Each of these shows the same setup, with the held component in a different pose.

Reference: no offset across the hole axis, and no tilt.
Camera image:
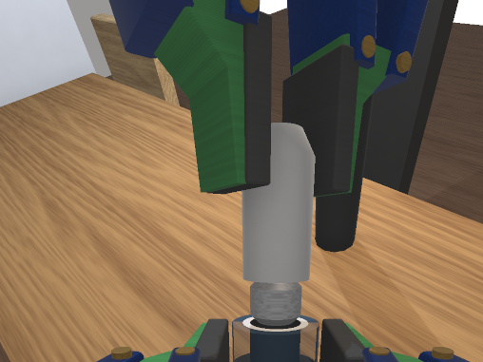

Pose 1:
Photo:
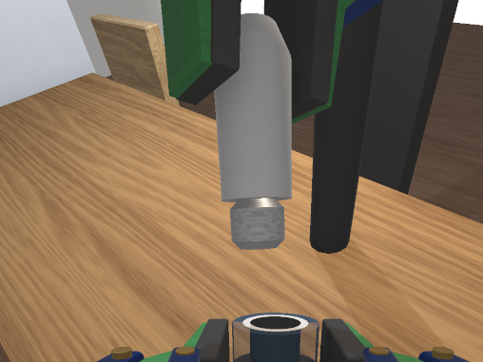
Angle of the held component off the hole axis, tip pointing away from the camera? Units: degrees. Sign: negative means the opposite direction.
+1
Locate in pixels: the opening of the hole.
(275, 322)

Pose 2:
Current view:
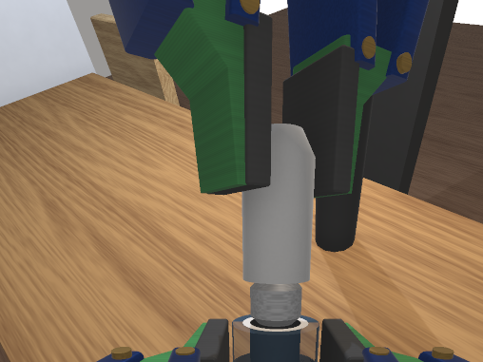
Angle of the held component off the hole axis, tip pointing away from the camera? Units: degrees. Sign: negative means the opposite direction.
0
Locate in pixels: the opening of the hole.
(275, 322)

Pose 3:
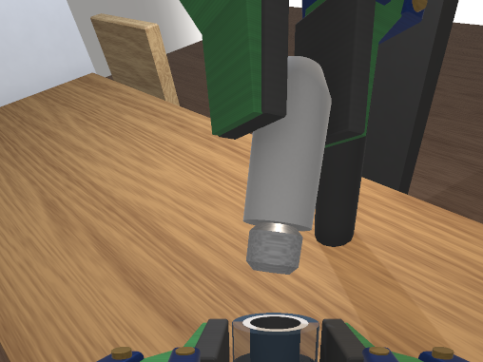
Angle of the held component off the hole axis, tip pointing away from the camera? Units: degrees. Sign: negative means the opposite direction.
-5
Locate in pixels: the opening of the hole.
(275, 322)

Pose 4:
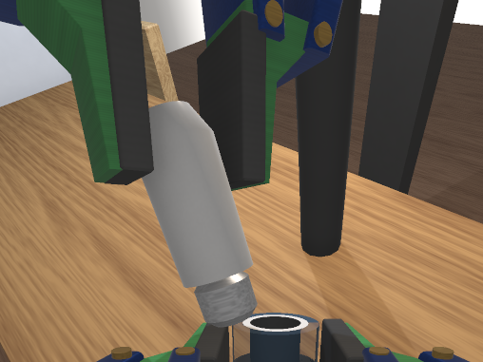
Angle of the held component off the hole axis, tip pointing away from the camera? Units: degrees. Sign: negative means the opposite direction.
+3
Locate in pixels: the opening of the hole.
(275, 322)

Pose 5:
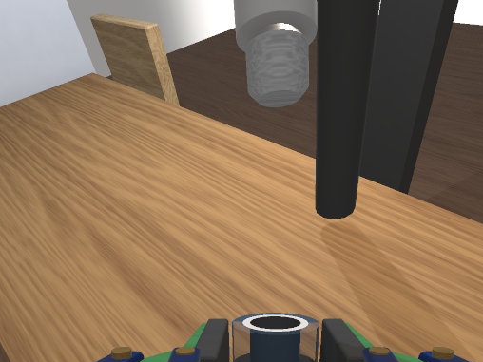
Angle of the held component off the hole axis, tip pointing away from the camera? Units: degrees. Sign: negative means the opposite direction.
-1
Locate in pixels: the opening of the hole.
(275, 322)
